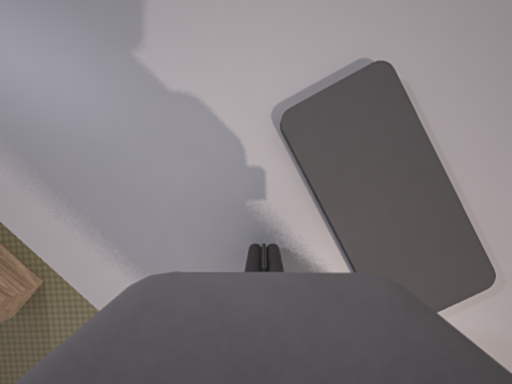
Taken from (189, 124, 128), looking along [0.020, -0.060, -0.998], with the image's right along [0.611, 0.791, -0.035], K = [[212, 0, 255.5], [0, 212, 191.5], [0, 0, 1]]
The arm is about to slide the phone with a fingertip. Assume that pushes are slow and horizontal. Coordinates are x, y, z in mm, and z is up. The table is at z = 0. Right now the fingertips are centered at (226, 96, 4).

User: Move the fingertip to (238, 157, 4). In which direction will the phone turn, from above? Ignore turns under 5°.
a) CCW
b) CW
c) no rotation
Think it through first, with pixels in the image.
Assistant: The push goes from (264, 258) to (360, 212).
In the image, it goes mostly right.
The center of mass is at (384, 198).
The push's line passes through the center of mass.
Pushing right, through the center of mass, slides it with almost no turn.
Answer: c
